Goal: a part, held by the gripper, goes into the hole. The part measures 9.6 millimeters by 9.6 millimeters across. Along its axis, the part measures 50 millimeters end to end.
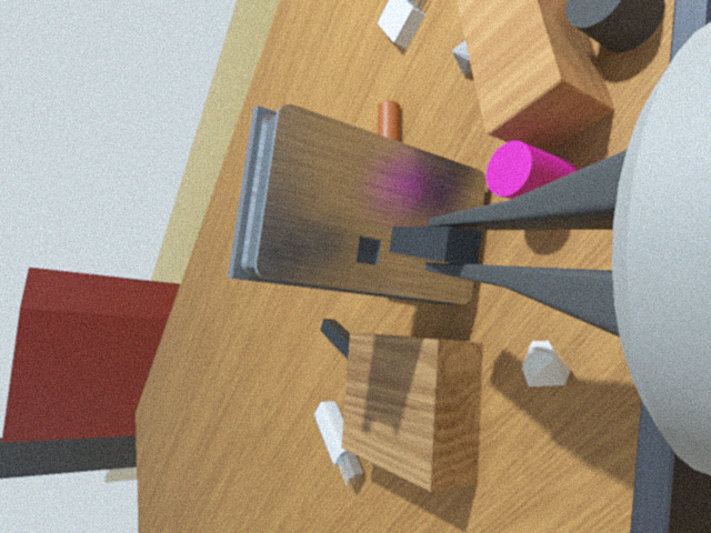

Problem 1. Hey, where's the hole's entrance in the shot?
(368, 250)
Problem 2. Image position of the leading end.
(403, 240)
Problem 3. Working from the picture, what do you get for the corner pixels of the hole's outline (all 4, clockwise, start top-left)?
(359, 235), (381, 239), (377, 265), (356, 262)
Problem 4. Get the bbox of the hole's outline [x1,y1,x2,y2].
[356, 235, 381, 265]
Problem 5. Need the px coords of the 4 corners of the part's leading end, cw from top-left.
(392, 226), (417, 229), (413, 255), (389, 252)
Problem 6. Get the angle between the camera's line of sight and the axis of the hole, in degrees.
34°
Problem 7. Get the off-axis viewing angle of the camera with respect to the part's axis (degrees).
19°
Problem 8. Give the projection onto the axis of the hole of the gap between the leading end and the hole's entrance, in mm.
21.8 mm
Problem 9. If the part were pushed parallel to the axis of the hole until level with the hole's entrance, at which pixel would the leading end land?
(370, 240)
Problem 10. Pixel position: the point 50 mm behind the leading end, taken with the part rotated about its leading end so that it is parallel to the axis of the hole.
(512, 240)
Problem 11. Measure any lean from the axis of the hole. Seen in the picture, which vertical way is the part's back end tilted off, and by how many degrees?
Down, 2°
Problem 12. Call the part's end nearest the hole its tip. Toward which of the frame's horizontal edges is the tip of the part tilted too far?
Toward the top edge
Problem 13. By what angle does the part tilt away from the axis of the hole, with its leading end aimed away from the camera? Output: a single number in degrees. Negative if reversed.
+19
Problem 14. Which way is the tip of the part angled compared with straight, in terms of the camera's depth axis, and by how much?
Away from the camera, 19°
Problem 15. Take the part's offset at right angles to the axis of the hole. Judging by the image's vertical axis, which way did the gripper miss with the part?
Up
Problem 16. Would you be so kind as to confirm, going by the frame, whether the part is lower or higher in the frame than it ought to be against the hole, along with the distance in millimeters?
Higher, 4.1 mm
